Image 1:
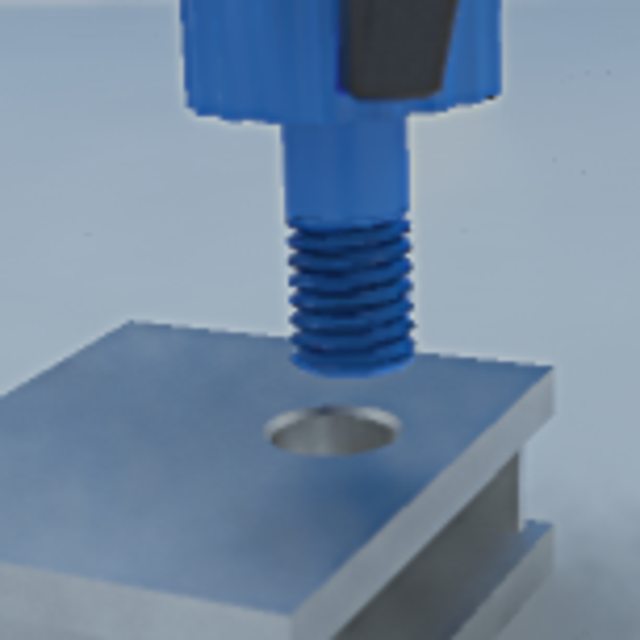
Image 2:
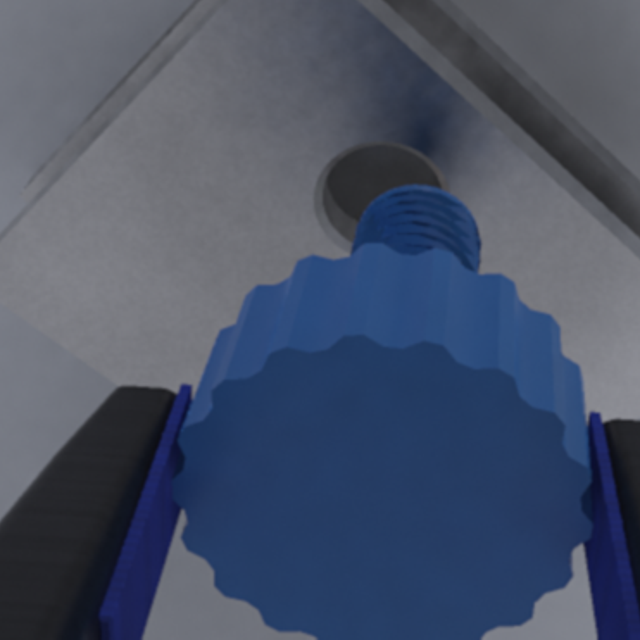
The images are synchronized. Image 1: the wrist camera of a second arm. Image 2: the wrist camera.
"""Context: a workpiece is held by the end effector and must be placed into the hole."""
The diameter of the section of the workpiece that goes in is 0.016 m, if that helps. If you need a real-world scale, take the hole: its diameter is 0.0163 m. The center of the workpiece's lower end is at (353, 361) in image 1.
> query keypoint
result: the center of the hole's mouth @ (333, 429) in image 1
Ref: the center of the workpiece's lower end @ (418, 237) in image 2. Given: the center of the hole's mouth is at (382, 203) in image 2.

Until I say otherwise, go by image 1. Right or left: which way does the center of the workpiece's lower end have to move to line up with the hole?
Left
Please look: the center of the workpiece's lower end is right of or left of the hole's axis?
Right
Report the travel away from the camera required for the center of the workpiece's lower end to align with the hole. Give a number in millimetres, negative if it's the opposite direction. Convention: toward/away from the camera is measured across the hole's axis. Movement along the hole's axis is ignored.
4.5
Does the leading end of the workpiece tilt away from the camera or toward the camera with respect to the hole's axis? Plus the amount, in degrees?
Toward, 2°
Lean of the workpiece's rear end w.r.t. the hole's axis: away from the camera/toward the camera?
Away
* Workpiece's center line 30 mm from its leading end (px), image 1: (344, 129)
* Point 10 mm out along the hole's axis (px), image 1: (330, 358)
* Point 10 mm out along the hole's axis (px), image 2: (378, 241)
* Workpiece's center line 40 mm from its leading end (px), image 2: (389, 444)
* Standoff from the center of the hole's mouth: 11.0 mm
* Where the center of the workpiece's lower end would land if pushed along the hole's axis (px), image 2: (421, 195)
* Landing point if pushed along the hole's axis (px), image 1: (356, 441)
